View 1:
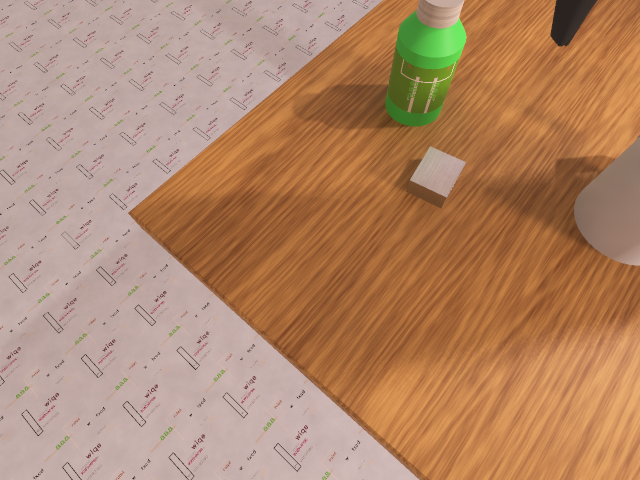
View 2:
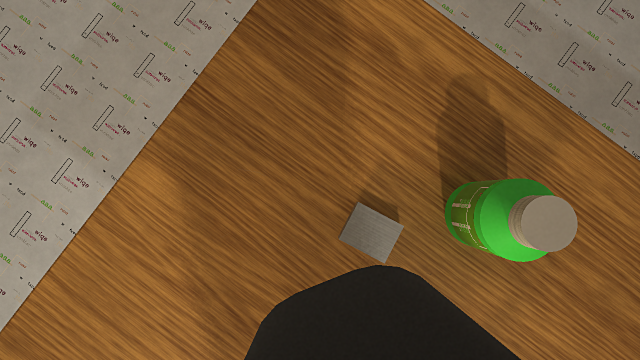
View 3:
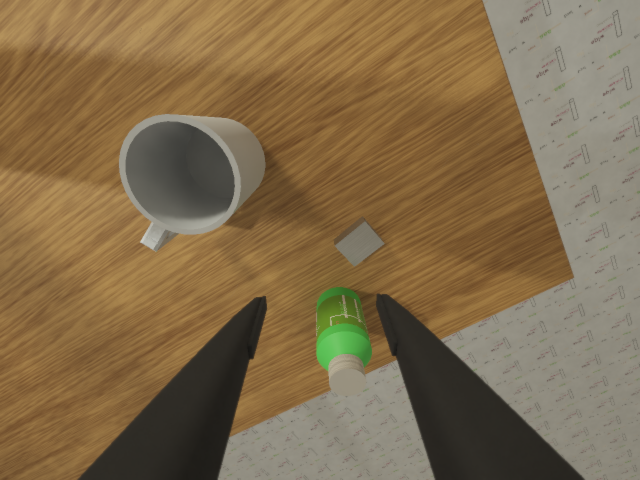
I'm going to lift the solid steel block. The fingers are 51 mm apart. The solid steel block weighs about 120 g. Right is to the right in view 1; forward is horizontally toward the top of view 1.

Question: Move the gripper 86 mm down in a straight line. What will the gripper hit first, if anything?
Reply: Nothing
